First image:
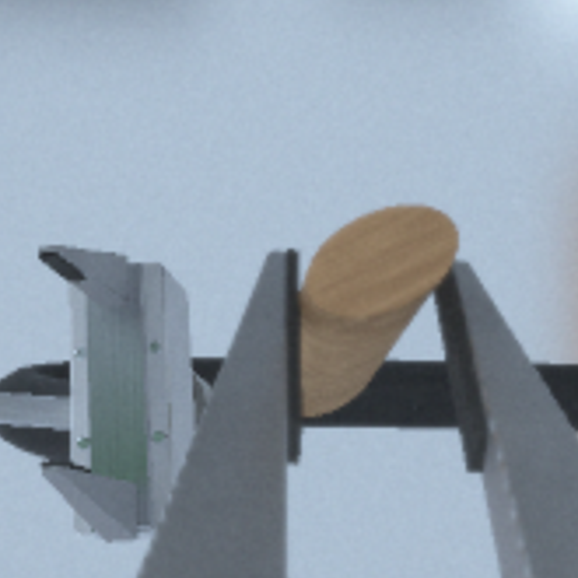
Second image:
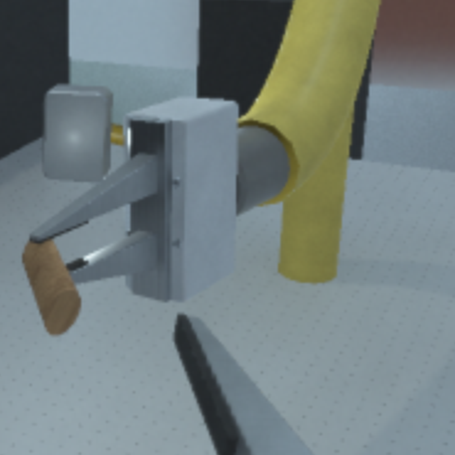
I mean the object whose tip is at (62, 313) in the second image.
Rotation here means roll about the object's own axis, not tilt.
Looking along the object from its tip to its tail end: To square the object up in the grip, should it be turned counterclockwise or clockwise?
counterclockwise
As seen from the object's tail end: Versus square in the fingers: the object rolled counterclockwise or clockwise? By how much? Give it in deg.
29° counterclockwise
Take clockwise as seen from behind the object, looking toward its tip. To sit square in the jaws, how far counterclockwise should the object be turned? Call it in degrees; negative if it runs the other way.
-29
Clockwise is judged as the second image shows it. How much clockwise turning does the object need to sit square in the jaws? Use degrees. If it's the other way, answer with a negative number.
-29
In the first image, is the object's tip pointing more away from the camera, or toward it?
away
